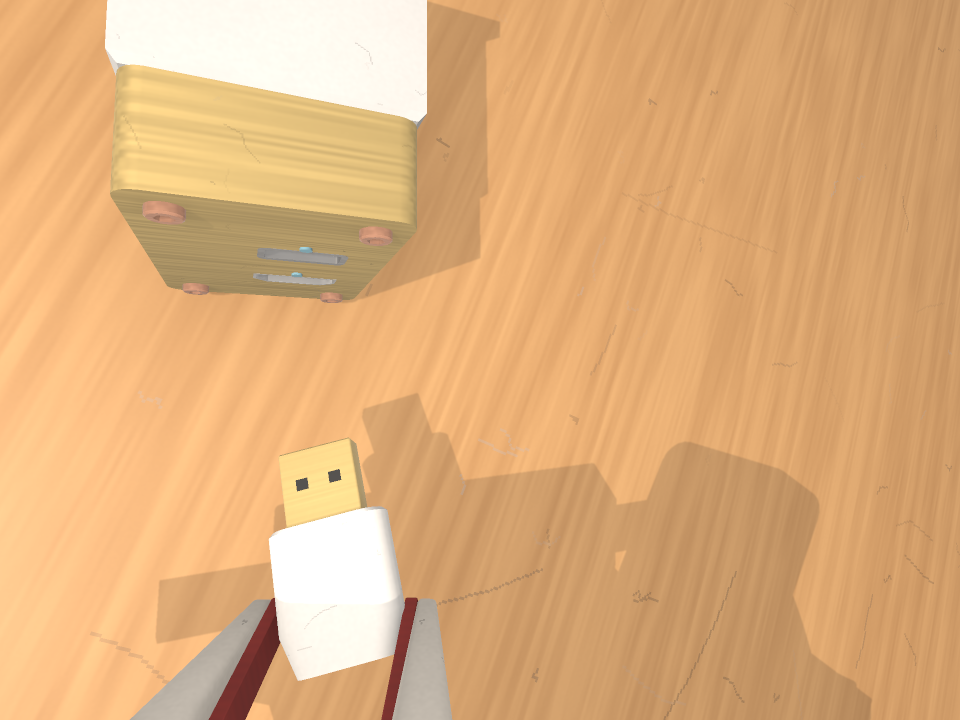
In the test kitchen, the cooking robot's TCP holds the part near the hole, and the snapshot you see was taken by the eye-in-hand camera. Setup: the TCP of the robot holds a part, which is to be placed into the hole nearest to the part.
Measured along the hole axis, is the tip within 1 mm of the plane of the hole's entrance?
No
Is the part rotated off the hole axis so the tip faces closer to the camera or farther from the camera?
Farther
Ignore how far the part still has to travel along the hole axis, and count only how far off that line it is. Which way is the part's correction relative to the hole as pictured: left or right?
Left
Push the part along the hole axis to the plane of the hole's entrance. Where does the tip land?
[320, 259]
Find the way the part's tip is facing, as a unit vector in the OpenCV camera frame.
[-0.25, -0.90, 0.36]
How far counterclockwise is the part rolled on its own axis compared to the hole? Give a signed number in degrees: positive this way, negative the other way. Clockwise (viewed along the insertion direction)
24
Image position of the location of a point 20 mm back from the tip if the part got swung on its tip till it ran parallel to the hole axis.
[316, 572]
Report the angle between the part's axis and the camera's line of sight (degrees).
74
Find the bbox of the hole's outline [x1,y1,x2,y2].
[263, 249, 342, 263]
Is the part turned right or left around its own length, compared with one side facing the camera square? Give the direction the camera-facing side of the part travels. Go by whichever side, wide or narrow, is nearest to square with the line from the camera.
Left
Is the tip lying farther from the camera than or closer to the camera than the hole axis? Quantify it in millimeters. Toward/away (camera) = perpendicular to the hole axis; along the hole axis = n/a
0.7 mm farther
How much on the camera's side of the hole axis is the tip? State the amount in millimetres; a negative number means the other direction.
-0.7
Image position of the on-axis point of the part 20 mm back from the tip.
[336, 573]
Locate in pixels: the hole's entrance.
[303, 256]
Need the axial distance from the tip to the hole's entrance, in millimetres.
32.4
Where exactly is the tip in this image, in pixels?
[318, 448]
